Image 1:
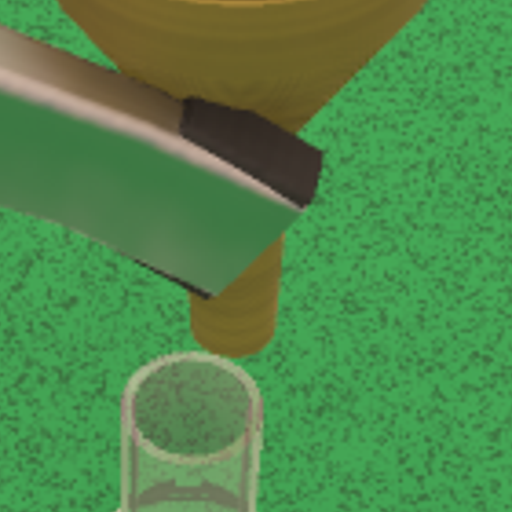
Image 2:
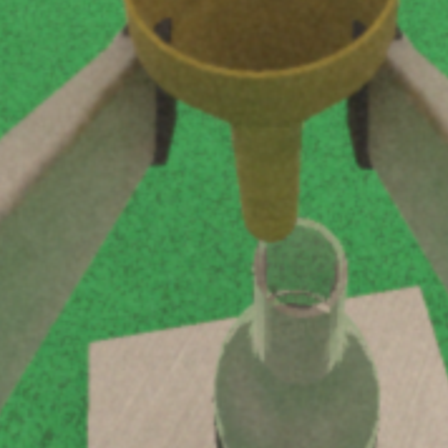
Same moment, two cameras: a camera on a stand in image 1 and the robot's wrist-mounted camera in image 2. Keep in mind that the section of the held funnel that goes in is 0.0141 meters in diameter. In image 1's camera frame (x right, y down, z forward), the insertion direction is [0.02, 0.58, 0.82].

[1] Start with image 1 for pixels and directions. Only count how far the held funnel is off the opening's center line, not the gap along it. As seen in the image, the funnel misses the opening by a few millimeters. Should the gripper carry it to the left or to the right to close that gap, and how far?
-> To the left, 5.0 mm
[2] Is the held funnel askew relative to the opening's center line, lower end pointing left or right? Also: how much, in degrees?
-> right, 1 degree
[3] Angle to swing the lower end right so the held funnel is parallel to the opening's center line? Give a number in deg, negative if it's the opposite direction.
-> -1
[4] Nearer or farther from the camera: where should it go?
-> nearer
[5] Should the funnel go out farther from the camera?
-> No
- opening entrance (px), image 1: [191, 407]
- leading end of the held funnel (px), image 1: [233, 325]
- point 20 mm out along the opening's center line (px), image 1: [195, 312]
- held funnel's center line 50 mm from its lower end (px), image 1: [239, 37]
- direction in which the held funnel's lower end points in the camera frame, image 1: [0.04, 0.60, 0.80]
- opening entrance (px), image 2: [300, 265]
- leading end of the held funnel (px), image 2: [270, 213]
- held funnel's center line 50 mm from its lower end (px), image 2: [263, 53]
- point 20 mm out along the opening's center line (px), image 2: [302, 208]
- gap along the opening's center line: 11.0 mm
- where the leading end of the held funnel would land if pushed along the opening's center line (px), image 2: [270, 244]
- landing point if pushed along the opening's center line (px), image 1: [230, 377]
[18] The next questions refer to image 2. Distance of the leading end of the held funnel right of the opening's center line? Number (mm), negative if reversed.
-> -6.4
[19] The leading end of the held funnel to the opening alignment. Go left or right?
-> right
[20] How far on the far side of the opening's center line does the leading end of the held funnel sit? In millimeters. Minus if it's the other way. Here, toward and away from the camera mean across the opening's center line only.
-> 3.9
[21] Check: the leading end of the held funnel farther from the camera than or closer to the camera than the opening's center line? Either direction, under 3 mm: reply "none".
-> farther
